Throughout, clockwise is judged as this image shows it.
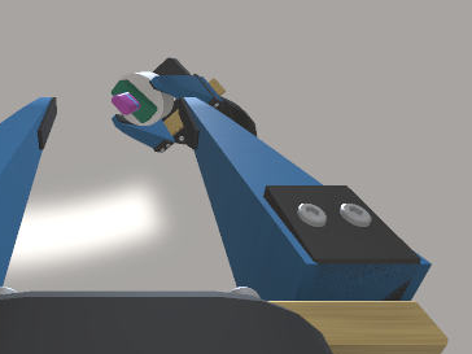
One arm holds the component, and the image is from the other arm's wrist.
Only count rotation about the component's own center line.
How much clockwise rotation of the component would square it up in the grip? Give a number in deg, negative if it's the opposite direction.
6.8
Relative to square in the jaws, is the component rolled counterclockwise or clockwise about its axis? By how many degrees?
counterclockwise, 6.8°
